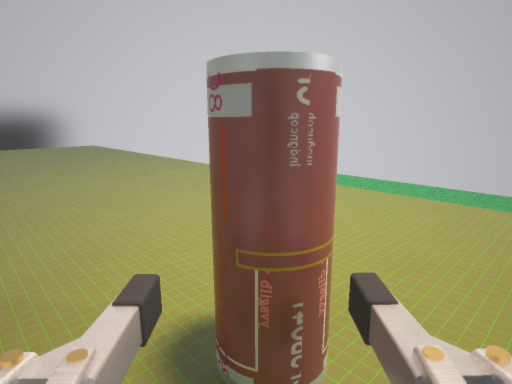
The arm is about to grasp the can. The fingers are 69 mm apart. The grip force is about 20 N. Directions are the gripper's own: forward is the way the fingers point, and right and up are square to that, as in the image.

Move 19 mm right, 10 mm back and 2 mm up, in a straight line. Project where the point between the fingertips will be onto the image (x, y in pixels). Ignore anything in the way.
(312, 303)

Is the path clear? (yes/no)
yes
